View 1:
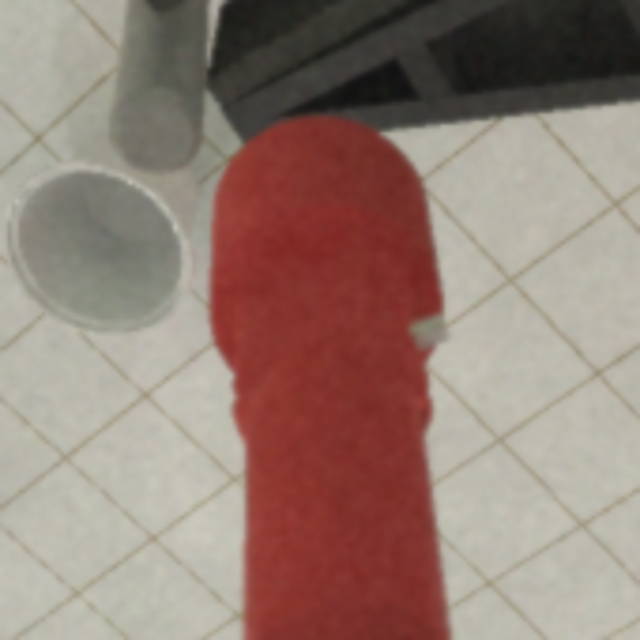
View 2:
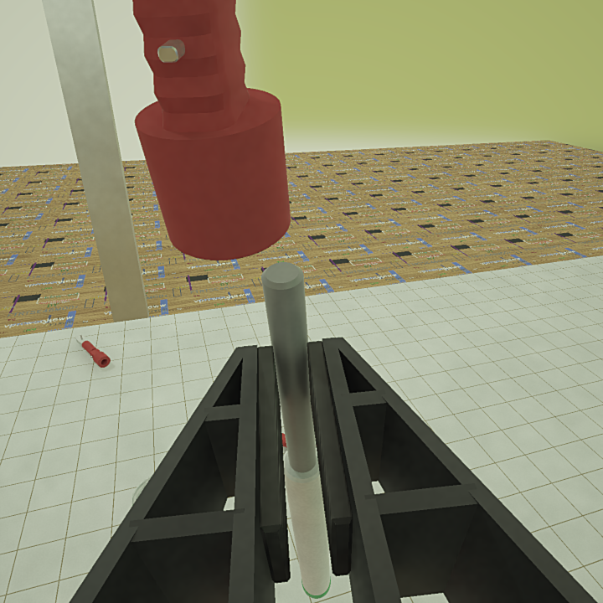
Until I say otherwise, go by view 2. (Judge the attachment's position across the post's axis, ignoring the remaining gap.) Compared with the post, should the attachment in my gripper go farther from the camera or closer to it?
It should go farther from the camera.
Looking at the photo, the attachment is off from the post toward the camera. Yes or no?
Yes
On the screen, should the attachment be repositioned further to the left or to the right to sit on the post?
It should be repositioned further to the right.
